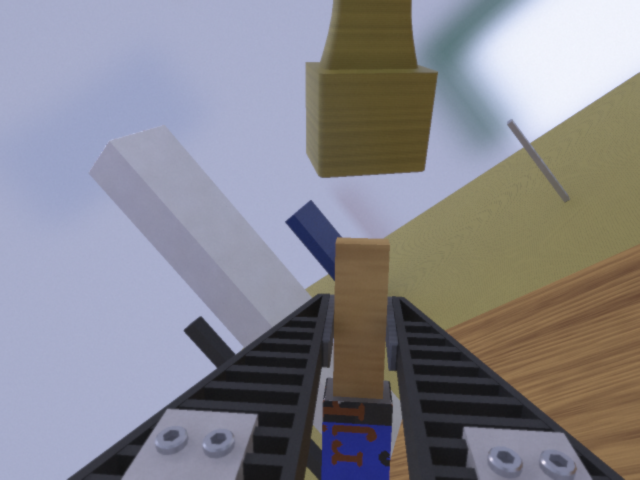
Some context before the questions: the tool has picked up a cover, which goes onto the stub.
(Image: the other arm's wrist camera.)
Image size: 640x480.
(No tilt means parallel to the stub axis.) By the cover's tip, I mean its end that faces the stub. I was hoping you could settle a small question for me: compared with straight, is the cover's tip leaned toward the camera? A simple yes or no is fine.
No
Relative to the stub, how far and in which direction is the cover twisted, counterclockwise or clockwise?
It's twisted 17° counterclockwise.
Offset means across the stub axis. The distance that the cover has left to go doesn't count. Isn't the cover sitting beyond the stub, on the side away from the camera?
No
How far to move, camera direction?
12.5 mm away from the camera.
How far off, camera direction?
12.5 mm too close to the camera.
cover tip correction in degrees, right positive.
2
